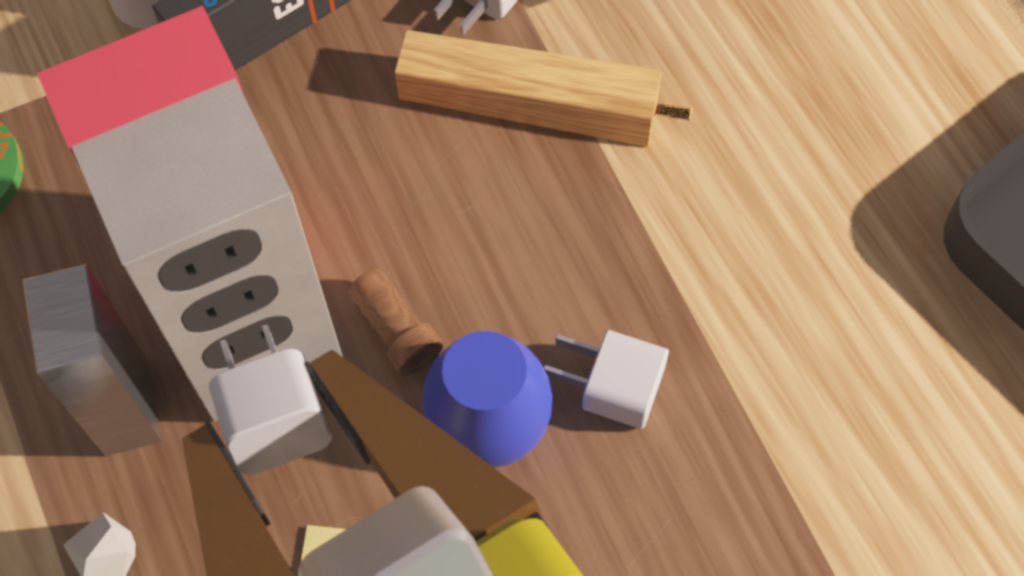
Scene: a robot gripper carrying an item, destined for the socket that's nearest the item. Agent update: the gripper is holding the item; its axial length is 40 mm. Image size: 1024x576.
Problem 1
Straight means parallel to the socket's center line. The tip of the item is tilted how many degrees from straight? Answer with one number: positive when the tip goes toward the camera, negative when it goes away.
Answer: -17°
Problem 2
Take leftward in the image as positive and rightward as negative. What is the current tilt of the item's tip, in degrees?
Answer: -5°
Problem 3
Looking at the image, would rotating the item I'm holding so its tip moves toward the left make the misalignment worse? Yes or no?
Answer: No
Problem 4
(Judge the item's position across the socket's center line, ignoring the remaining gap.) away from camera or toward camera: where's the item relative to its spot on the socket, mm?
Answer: away from camera, 2.2 mm
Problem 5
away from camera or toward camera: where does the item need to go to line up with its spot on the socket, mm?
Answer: toward camera, 2.2 mm
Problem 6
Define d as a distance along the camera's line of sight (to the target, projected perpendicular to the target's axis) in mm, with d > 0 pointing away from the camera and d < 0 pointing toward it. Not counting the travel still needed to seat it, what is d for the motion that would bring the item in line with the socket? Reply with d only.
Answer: -2.2
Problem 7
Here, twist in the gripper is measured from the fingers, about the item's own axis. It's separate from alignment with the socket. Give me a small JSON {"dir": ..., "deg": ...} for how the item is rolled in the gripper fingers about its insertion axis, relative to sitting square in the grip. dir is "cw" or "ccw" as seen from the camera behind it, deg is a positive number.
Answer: {"dir": "cw", "deg": 4}
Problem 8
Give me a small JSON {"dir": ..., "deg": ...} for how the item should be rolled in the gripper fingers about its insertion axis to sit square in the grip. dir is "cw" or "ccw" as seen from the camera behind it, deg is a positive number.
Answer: {"dir": "ccw", "deg": 4}
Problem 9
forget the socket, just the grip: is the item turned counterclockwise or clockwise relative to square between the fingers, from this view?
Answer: clockwise
